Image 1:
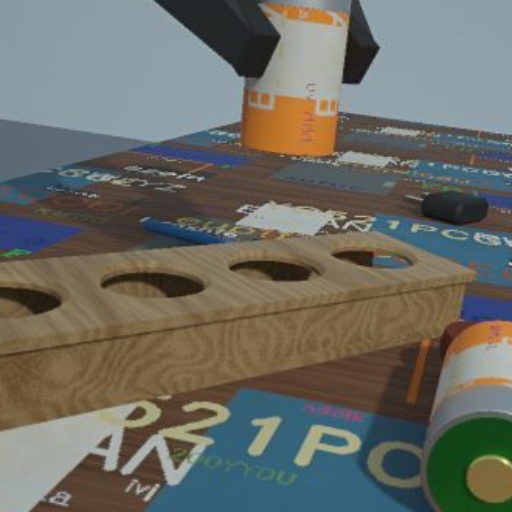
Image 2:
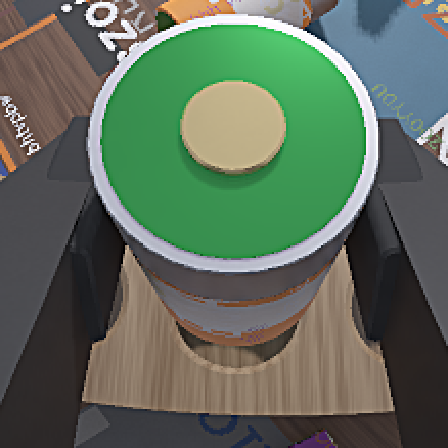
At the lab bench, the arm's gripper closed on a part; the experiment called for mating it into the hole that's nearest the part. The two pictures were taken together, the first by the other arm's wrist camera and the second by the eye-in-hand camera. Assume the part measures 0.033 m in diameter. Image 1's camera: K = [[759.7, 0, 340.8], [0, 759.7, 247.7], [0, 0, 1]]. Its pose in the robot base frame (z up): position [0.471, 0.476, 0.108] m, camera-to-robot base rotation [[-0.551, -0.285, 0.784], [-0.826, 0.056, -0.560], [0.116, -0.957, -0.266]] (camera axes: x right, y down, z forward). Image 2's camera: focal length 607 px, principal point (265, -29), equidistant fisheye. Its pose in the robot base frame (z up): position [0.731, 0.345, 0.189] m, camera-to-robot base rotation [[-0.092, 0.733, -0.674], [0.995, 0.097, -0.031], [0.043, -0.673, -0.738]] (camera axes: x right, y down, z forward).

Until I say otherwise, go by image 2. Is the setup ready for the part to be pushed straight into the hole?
Yes. It's lined up and straight, so push it straight in.
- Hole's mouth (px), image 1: (274, 264)
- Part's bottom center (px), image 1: (286, 147)
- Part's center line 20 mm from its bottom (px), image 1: (292, 90)
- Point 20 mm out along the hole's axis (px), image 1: (279, 211)
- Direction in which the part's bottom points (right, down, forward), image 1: [-0.12, 0.96, 0.26]
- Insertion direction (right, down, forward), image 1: [-0.12, 0.96, 0.27]
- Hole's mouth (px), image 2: (236, 306)
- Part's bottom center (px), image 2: (236, 266)
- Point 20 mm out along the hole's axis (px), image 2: (236, 291)
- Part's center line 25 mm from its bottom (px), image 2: (235, 229)
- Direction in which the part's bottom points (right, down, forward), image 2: [-0.04, 0.67, 0.74]
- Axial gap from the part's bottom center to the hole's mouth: 43.2 mm
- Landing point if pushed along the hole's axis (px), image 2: (236, 305)
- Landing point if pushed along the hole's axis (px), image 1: (274, 265)
